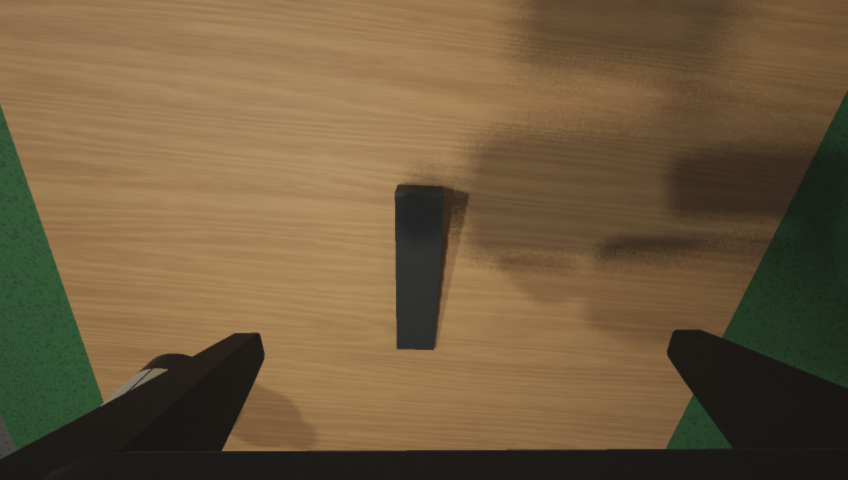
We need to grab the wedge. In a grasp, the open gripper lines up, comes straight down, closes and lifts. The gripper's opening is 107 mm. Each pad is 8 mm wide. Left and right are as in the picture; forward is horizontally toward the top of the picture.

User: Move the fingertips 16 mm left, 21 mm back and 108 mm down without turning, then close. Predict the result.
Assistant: It's held firmly, and lifts cleanly.

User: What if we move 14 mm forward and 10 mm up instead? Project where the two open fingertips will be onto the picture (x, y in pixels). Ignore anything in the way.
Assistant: [230, 319] and [718, 315]

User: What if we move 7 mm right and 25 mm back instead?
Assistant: [303, 414] and [672, 412]
